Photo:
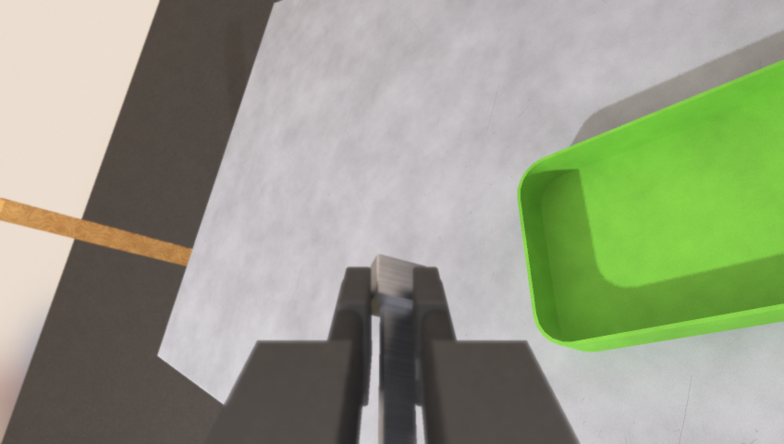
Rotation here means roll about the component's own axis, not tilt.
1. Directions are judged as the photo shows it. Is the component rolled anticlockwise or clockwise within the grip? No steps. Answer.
clockwise
